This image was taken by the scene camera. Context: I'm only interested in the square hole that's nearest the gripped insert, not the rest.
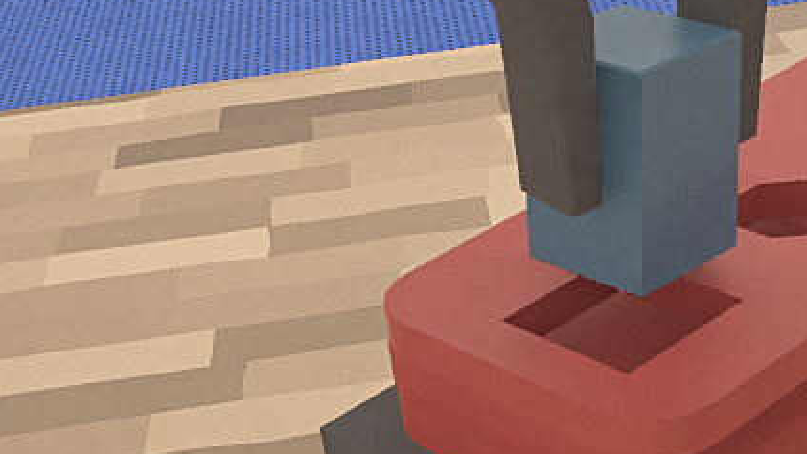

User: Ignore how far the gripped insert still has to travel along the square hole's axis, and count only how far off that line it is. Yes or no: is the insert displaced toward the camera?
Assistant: No

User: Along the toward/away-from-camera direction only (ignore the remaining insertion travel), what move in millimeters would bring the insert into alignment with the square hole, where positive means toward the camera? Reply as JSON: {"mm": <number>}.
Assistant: {"mm": 9.4}

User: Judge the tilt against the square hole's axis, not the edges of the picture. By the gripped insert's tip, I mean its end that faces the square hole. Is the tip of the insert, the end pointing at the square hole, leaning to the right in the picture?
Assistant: No

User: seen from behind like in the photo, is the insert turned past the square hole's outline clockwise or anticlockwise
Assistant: anticlockwise

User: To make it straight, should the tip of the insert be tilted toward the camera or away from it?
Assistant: The tip should be tilted 3.1° away from the camera.

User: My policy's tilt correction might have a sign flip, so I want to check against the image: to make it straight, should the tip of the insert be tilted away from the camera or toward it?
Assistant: The tip should be tilted away from the camera.

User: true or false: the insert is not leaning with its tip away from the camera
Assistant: true

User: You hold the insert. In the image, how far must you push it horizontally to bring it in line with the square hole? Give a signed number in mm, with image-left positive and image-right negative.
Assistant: +2.0 mm

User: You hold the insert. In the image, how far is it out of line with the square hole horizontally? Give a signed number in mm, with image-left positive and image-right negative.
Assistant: -2.0 mm

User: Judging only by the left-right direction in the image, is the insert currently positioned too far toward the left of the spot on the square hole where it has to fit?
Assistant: No

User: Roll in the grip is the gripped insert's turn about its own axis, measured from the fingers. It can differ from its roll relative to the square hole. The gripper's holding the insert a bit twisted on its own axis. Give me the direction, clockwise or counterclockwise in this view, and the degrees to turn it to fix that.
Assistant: Clockwise, 8.9°

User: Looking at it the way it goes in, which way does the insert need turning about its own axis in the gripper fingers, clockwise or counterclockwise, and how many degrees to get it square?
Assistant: 8.9° clockwise
